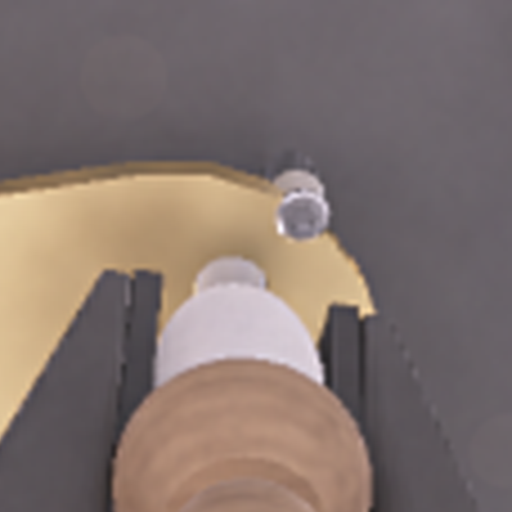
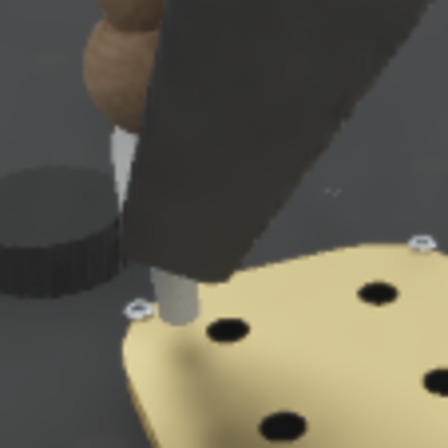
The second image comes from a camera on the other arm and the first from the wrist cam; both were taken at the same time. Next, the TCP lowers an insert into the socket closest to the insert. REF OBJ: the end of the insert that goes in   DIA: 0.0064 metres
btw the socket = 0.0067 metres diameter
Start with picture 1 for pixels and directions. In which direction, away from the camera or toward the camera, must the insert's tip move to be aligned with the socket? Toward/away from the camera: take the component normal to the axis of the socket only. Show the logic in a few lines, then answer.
Picture 1: tip at [230, 293], socket at [210, 358]
Picture 2: tip at [180, 314], socket at [228, 330]
Let g be the gap along the axis, d the offset away from picture 1's camera, and s the offset to the right in picture 1
s ≈ 2.5 mm
In picture 1 it looks -5.3 mm out along the axis: 0.33 g + 0.94 d - 0.02 s = -5.3
In picture 2 it looks 3.3 mm out along the axis: 0.81 g + 0.13 d + 0.57 s = 3.3
Solving: g = 3.4 mm, d = -6.8 mm
Answer: Away

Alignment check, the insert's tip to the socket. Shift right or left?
Left

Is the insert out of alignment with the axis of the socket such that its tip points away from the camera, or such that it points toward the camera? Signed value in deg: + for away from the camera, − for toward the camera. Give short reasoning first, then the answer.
Tip at [230, 293]
30 mm back along its center line: [238, 420]
If it were straight, that would be at [251, 422]
The difference has a component of 3.7 px toward the camera
At about 13.61 px/mm, that's 3.7 / 13.61 = 0.3 mm
Its rear end leans asin(0.3 / 30) = 1° that way, so its tip points away from the camera
Answer: 1

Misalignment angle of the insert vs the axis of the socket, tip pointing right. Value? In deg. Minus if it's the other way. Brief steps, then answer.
Tip at [230, 293]
30 mm back along its center line: [238, 420]
If it were straight, that would be at [251, 422]
The difference has a component of 13.3 px left
At about 14.73 px/mm, that's 13.3 / 14.73 = 0.9 mm
Its rear end leans asin(0.9 / 30) = 2° that way, so its tip points right
Answer: 2
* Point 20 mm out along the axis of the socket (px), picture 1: [219, 443]
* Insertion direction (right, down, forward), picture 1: [-0.09, -0.13, 0.99]
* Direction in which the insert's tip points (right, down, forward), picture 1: [-0.06, -0.13, 0.99]
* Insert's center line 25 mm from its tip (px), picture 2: [160, 176]
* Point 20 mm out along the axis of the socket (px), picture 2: [216, 222]
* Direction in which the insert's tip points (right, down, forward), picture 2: [-0.04, 0.77, 0.64]
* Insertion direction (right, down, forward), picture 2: [-0.03, 0.78, 0.62]
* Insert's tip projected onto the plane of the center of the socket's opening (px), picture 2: [182, 331]
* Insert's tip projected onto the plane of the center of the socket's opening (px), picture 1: [229, 281]
